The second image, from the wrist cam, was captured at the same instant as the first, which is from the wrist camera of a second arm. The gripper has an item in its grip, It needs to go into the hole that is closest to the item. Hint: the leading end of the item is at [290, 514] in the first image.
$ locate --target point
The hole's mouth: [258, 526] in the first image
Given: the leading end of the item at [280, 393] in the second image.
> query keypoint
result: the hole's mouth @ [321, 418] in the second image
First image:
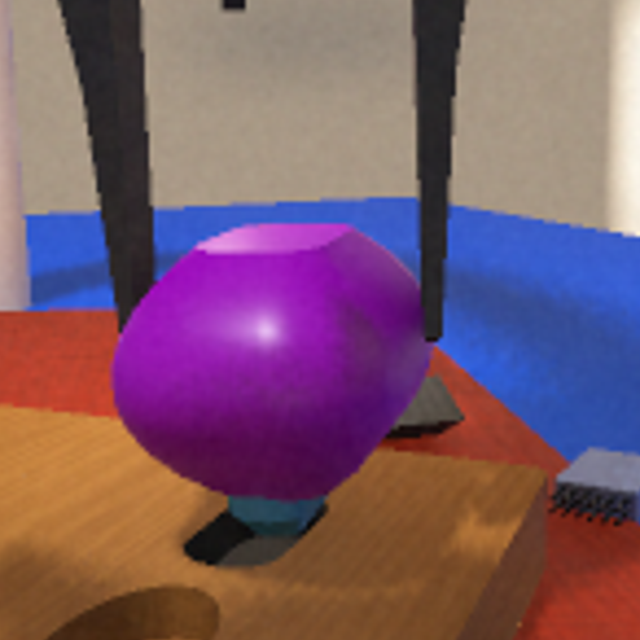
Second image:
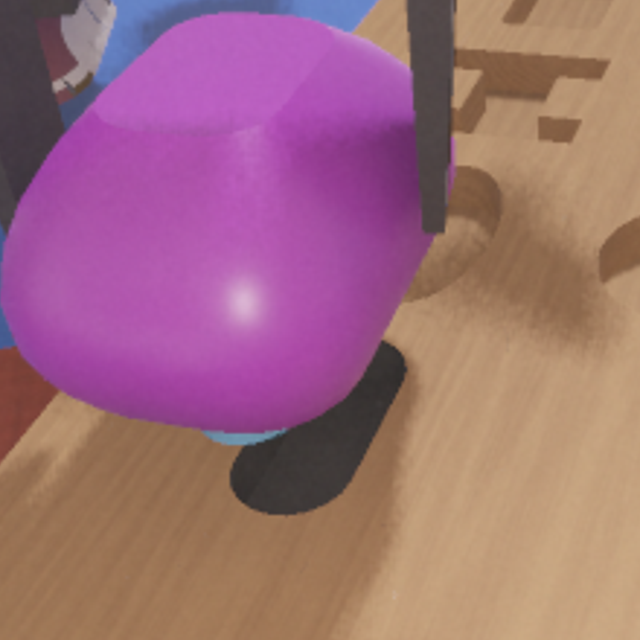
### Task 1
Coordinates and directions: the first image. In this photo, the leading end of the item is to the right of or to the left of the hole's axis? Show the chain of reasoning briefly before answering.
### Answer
Bottom at [290, 514], hole at [258, 526]
Gap along the axis ≈ 2.9 mm
Pushed straight in, it lands at [290, 532]
Its miss has a component of 31.8 px to the right
Scale that way ≈ 6.38 px/mm
Offset = 31.8 / 6.38 = 5.0 mm
So: Right
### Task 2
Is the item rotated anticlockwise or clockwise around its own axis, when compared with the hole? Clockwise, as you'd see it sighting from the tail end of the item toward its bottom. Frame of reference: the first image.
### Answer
Anticlockwise
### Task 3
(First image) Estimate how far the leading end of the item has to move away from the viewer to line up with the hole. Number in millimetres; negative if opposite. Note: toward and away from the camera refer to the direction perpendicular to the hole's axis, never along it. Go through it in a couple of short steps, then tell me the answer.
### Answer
The first image: bottom at [290, 514], hole at [258, 526]
The second image: bottom at [280, 393], hole at [321, 418]
Let g be the gap along the axis, d the offset away from the first image's camera, and s the offset to the right in the first image
s ≈ 5.0 mm
In the first image it looks 1.8 mm out along the axis: 0.93 g + 0.35 d = 1.8
In the second image it looks 4.2 mm out along the axis: 0.75 g - 0.66 d + 0.1 s = 4.2
Solving: g = 2.8 mm, d = -2.4 mm
So: 2.4
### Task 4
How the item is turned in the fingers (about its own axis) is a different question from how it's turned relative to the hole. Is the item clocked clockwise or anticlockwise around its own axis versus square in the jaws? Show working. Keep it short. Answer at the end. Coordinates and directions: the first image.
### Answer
Across its bottom, its midline runs from [268, 512] to [312, 516]
Square in the fingers, that would run from [267, 514] to [313, 514]
So it's rolled about 14° clockwise
So: Clockwise
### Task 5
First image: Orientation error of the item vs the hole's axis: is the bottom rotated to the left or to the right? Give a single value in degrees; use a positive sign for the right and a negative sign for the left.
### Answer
2
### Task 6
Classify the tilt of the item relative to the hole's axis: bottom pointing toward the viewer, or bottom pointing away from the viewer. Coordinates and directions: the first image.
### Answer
Away
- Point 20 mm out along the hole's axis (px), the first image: [256, 403]
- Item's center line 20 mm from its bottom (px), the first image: [284, 390]
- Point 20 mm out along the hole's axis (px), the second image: [294, 294]
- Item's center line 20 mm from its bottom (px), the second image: [255, 263]
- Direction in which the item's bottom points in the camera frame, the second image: [0.03, 0.73, 0.69]
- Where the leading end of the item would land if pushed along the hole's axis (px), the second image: [284, 410]
